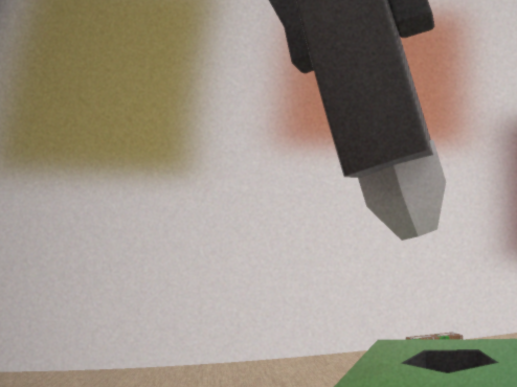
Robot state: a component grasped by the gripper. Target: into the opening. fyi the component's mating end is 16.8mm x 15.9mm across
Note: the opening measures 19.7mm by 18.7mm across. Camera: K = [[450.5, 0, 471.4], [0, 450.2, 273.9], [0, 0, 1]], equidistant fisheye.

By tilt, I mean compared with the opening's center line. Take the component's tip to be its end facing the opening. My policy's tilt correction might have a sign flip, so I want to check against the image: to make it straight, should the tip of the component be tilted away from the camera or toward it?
The tip should be tilted toward the camera.
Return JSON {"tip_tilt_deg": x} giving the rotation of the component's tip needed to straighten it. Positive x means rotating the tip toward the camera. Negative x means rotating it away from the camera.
{"tip_tilt_deg": 7}
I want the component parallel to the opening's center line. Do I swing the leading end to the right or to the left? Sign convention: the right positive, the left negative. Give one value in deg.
-16
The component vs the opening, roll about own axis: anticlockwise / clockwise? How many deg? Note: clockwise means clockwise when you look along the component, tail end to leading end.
1° anticlockwise
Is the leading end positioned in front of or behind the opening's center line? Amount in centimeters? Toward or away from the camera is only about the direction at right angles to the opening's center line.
0.1 cm behind
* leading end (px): (419, 234)
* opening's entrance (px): (450, 359)
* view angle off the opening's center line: 75°
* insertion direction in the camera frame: [0.01, 1.00, 0.07]
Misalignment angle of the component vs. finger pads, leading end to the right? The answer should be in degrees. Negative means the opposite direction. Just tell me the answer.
-1
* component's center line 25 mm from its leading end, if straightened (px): (419, 117)
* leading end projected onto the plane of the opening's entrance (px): (422, 359)
